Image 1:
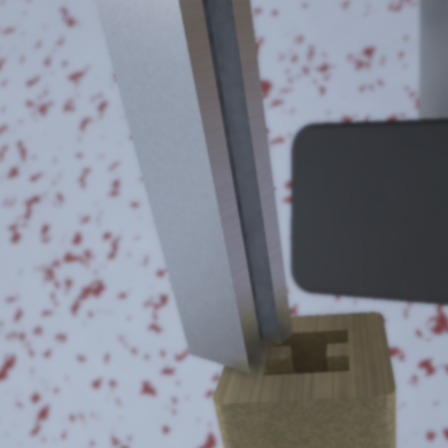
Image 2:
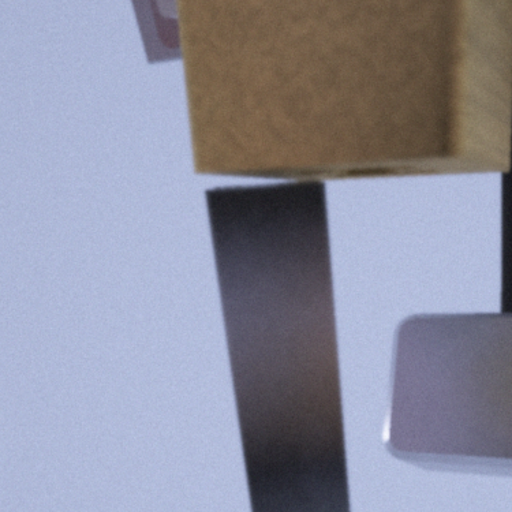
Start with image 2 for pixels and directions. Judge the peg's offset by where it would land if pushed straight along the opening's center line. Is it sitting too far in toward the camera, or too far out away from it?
Too far out away from it
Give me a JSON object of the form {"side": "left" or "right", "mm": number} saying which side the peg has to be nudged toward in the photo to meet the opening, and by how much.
{"side": "right", "mm": 8.3}
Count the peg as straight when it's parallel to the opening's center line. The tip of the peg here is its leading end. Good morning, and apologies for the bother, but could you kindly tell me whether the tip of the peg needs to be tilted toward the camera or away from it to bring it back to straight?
Away
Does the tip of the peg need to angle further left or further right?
Further right
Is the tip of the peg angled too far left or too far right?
Too far left
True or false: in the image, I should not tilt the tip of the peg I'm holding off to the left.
True
